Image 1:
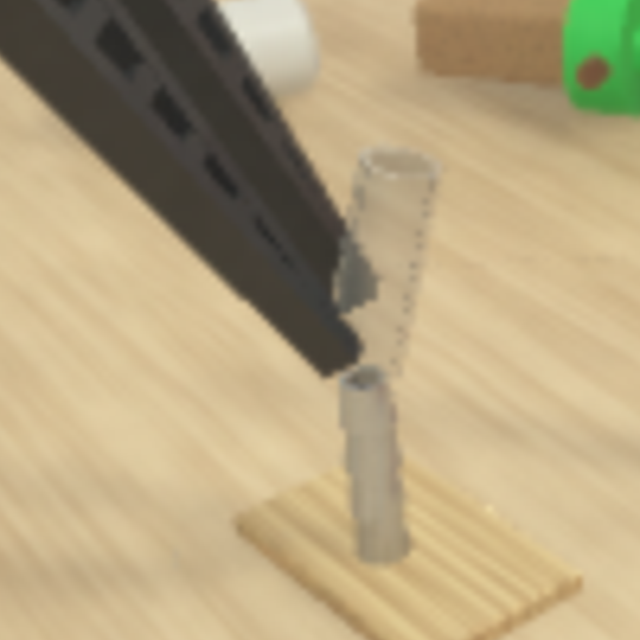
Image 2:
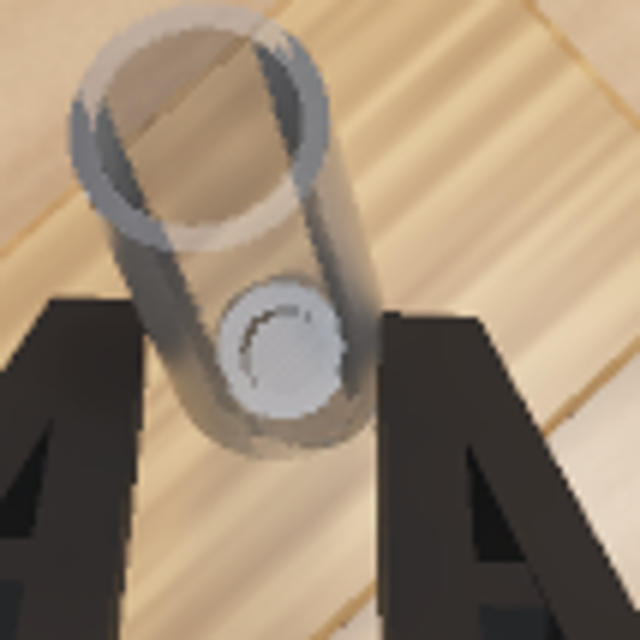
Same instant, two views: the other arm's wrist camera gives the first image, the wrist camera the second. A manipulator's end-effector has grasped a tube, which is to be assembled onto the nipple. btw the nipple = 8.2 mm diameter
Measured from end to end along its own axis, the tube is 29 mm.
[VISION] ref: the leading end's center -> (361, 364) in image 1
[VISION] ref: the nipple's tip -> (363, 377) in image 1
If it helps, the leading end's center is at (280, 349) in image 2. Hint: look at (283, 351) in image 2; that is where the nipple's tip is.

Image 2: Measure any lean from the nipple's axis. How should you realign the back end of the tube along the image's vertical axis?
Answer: Tilt it down
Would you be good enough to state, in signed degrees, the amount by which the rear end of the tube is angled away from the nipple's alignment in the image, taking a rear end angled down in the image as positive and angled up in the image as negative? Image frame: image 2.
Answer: -15°
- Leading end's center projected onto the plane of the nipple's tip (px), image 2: (282, 351)
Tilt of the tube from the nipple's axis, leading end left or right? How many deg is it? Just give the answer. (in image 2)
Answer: Right, 3°
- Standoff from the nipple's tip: 2.0 mm
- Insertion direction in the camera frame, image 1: [0.08, 0.92, 0.39]
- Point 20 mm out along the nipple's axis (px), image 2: (255, 331)
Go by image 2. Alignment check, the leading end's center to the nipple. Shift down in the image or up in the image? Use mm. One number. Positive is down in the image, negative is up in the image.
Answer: 0.0
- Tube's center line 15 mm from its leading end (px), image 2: (241, 242)
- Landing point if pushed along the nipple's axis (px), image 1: (363, 377)
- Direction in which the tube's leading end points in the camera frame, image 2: [0.12, 0.51, 0.85]
